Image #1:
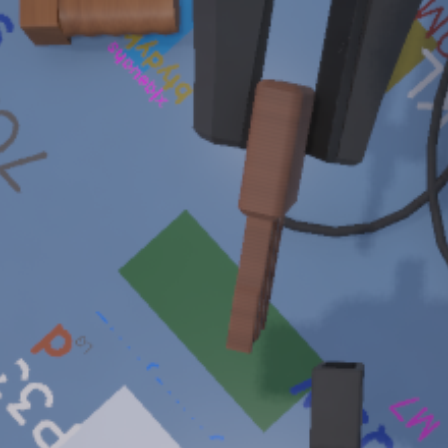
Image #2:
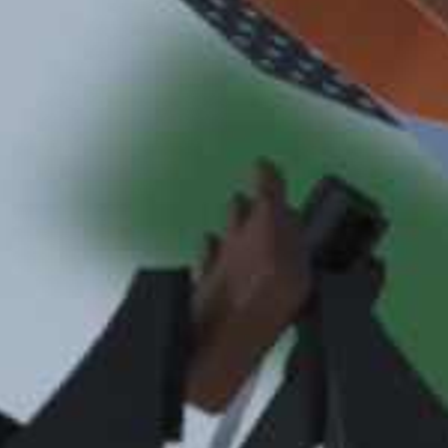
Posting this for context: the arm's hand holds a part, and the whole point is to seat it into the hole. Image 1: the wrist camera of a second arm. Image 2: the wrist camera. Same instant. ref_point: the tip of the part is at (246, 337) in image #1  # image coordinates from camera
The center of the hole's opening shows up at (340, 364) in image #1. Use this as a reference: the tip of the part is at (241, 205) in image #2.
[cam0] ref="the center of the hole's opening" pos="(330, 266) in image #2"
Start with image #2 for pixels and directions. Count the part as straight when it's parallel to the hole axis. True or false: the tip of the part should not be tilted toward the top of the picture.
True

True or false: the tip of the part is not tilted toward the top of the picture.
False

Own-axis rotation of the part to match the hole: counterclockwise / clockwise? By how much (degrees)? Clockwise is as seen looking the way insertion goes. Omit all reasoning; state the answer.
Clockwise, 0.6 degrees

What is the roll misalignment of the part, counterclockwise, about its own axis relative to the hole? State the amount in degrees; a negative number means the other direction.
0.6

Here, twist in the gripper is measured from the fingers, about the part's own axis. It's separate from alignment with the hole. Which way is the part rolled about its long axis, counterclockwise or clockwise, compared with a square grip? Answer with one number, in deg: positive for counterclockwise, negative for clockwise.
-31.4

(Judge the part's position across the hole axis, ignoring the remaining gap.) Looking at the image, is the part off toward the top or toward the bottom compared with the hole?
It's off toward the top of the image.

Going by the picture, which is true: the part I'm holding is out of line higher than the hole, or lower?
higher

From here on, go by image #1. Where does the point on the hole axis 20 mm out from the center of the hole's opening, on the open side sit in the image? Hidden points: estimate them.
(344, 253)

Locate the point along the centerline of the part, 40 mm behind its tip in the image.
(285, 109)

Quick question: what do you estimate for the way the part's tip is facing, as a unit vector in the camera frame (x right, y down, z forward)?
[-0.20, 0.91, 0.37]

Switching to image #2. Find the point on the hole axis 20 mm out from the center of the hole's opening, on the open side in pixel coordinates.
(340, 283)

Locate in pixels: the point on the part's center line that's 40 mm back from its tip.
(242, 328)

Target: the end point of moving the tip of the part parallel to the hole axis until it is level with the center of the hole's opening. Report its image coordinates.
(241, 203)

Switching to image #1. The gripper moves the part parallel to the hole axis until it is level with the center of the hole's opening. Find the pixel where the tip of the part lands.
(245, 360)

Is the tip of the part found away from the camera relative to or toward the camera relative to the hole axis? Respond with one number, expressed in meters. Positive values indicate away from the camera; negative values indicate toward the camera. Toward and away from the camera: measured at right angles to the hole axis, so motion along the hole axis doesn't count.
0.0023

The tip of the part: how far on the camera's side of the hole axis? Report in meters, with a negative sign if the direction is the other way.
-0.0023
